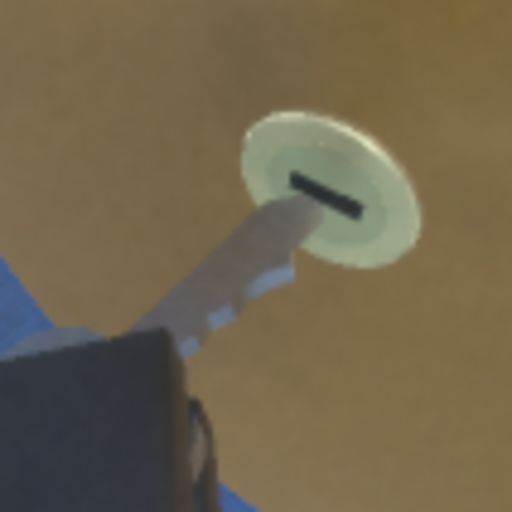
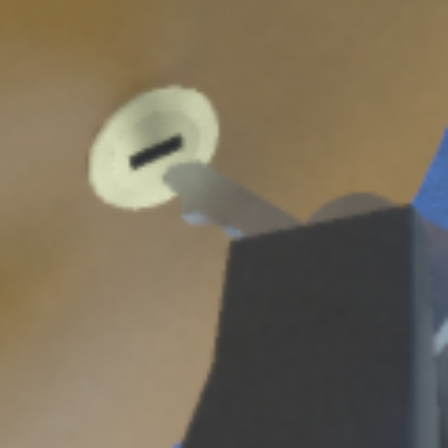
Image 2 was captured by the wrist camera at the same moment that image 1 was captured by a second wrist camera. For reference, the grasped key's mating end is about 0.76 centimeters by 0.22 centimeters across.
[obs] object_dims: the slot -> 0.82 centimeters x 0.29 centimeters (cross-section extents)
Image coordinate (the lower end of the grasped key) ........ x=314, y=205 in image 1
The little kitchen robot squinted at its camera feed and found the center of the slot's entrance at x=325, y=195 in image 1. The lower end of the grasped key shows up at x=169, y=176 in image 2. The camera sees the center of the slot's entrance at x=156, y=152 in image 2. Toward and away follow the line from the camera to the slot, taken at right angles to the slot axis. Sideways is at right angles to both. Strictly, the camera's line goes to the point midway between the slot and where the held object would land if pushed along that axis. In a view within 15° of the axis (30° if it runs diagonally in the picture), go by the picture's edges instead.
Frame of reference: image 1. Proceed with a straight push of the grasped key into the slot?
No. Tilt the grasped key's back end 10 deg right and 10 deg to the near side, pivoting on its tip. Twist it 18 deg clockwise, as seen from its back end. Move the grasped key 1.9 mm to the far side. Then slide it straight in.
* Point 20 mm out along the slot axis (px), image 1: x=227, y=339
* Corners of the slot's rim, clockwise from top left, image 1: x=291, y=168, x=364, y=204, x=359, y=222, x=288, y=186
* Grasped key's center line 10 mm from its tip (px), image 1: x=246, y=272
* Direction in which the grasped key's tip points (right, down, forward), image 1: [0.72, -0.62, 0.31]
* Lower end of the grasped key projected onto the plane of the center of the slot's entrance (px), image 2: x=158, y=162
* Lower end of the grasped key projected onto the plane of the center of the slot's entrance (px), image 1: x=329, y=183
